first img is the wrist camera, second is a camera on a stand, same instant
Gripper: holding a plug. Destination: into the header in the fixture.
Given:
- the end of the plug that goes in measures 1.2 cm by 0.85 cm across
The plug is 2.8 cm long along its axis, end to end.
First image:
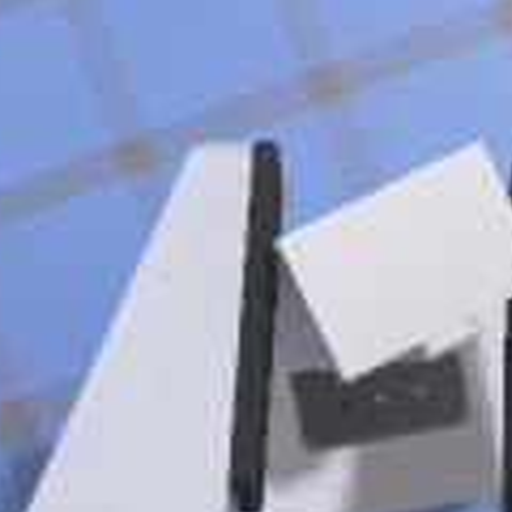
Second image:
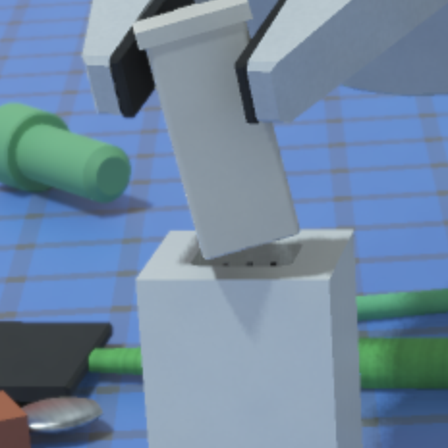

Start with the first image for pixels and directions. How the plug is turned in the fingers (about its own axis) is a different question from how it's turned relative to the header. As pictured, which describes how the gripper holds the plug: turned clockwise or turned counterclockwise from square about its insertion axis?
It's held turned counterclockwise from square.
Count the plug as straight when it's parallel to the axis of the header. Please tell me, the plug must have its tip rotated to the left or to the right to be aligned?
To the right.
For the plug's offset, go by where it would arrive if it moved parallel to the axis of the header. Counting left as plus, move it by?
-3.2 mm
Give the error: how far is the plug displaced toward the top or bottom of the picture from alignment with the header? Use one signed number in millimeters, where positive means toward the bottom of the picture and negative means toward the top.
-6.7 mm
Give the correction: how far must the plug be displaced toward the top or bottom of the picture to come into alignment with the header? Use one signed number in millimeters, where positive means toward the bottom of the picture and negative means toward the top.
+6.7 mm
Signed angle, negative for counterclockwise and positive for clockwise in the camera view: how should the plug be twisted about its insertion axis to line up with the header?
16°
